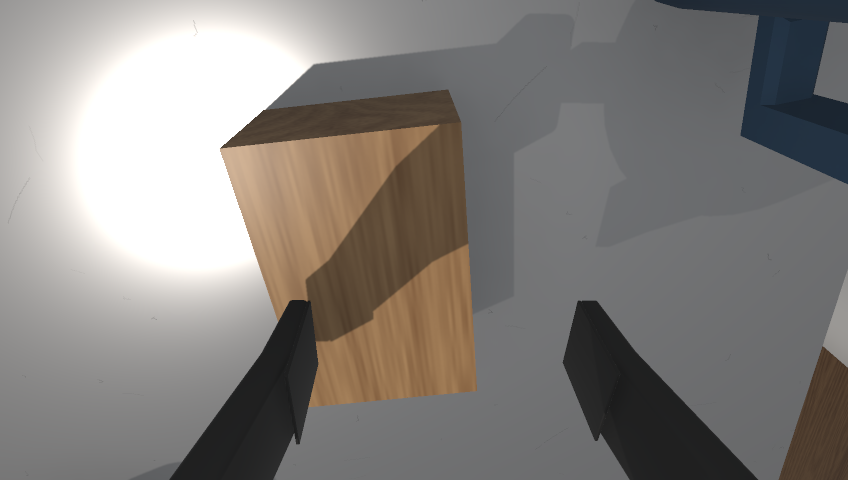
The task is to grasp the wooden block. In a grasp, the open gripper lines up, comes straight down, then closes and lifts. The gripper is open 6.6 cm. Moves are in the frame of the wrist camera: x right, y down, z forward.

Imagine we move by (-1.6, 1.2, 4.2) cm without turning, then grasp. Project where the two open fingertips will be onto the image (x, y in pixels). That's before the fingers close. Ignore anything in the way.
(298, 341) and (485, 341)

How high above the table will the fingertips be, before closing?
0.9 cm

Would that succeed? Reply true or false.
true
